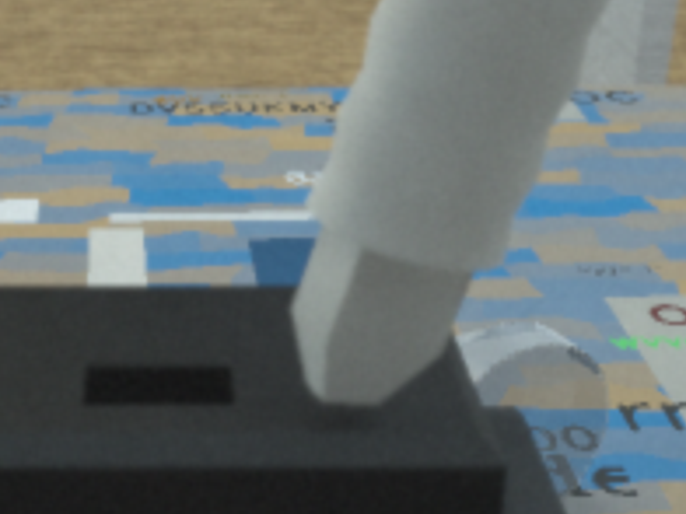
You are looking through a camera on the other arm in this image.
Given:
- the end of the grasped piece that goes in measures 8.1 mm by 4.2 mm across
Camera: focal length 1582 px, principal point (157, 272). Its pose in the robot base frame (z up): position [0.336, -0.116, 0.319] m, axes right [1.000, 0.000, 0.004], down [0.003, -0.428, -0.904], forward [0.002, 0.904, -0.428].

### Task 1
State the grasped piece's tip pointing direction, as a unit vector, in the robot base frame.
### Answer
[-0.28, -0.04, -0.96]
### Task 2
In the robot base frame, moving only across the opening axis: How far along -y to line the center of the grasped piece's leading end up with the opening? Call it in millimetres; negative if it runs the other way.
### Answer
-3.6
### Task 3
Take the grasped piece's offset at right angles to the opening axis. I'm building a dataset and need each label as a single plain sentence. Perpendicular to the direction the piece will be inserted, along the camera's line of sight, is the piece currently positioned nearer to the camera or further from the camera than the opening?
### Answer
It is positioned nearer to the camera.
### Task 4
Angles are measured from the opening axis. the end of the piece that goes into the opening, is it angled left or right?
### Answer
left
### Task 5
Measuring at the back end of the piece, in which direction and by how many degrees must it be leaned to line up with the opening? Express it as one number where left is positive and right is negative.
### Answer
+16.6°
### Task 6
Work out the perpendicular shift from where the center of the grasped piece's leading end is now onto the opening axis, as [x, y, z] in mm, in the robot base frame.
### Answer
[-10.9, 3.6, -0.2]
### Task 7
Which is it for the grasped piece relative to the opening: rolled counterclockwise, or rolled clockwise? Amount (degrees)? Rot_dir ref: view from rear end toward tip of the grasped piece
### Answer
Counterclockwise, 23.1°
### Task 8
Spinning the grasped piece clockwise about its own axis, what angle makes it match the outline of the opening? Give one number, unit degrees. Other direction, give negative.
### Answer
23.1
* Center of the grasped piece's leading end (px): (342, 394)
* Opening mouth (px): (158, 385)
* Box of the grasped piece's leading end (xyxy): [307, 383, 376, 404]
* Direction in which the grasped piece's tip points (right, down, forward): [-0.29, 0.88, 0.37]
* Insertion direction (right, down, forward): [0.00, 0.92, 0.40]
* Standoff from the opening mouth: 1.2 mm
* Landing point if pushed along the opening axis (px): (341, 412)
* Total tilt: 16.7°
